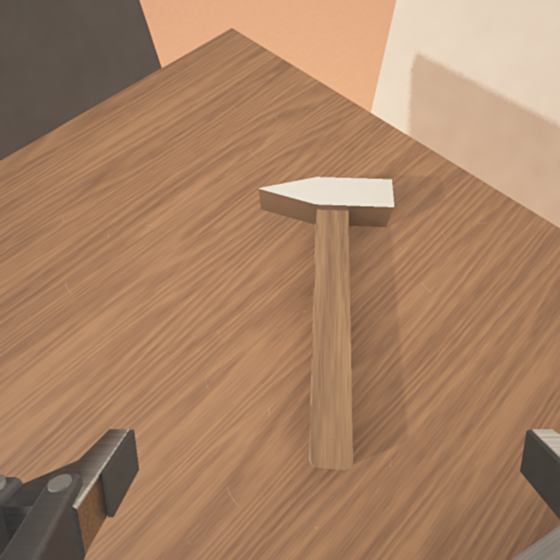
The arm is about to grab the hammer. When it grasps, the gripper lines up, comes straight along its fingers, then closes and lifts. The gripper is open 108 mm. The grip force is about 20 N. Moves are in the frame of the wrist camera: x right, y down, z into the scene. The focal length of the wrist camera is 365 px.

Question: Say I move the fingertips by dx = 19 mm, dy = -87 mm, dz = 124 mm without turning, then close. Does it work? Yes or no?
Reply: No
